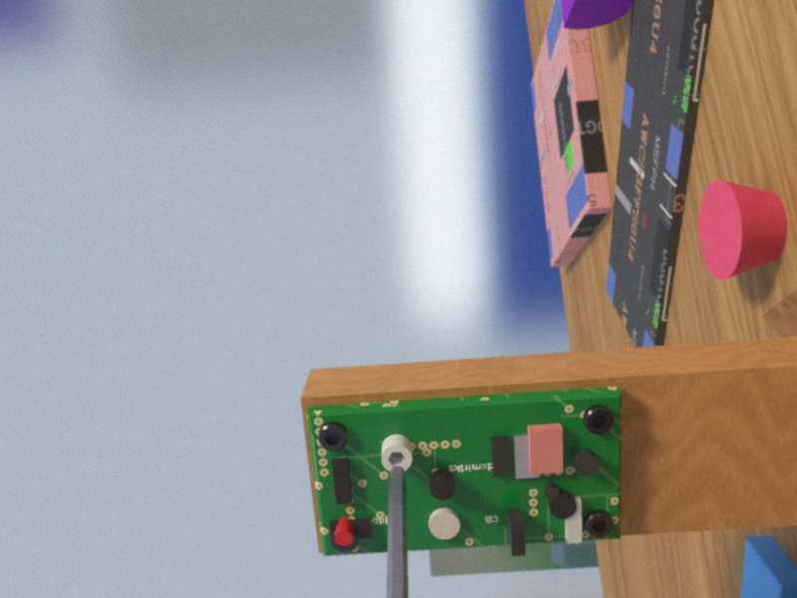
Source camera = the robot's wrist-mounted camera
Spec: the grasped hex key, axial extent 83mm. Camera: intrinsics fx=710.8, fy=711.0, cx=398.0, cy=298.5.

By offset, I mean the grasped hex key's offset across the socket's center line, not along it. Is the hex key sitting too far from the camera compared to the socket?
Yes
